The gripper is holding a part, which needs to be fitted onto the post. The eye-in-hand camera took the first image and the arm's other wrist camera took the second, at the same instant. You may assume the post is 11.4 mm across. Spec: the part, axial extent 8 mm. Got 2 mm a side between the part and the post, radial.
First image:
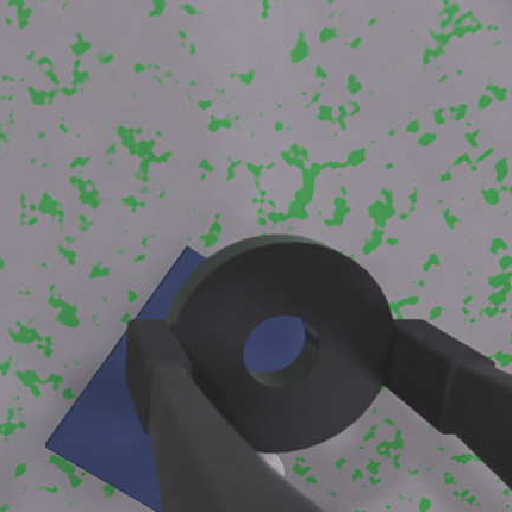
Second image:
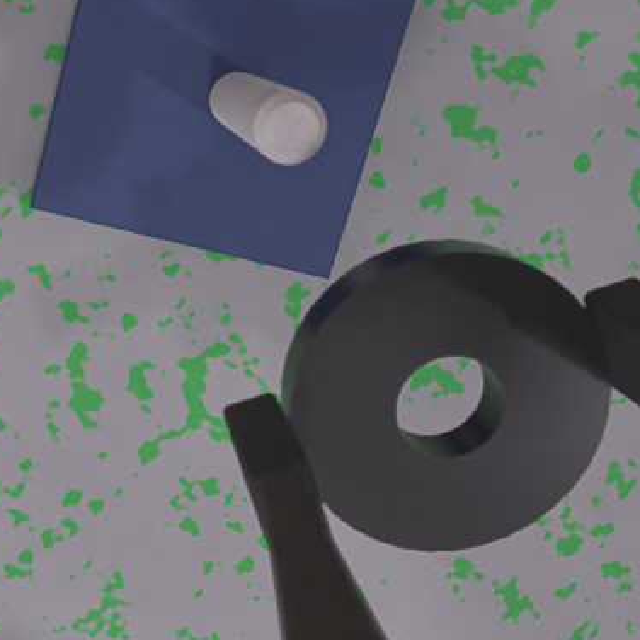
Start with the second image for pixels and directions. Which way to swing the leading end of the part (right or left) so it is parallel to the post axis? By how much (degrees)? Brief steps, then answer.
Leading end at [431, 387]
10 mm back along its center line: [454, 411]
If it were straight, that would be at [454, 411]
The difference has a component of 0.2 px right
At about 7.09 px/mm, that's 0.2 / 7.09 = 0.0 mm
Its back end leans asin(0.0 / 10) = 0° that way
=> 0 deg
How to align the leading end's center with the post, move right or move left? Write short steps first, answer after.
Leading end at [431, 387], post at [292, 129]
Gap along the axis ≈ 14.5 mm
Pushed straight on, it lands at [403, 357]
Its miss has a component of 126.5 px right
Scale that way ≈ 6.31 px/mm
Offset = 126.5 / 6.31 = 20.0 mm
=> left
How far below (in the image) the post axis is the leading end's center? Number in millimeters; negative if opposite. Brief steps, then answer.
Leading end at [431, 387], post at [292, 129]
Gap along the axis ≈ 14.5 mm
Pushed straight on, it lands at [403, 357]
Its miss has a component of 229.1 px down in the image
Scale that way ≈ 6.21 px/mm
Offset = 229.1 / 6.21 = 36.9 mm
=> 36.9
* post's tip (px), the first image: [263, 476]
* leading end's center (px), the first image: [268, 338]
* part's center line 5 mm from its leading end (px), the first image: [276, 346]
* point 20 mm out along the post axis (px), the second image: [320, 144]
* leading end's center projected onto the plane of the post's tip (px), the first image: [249, 317]
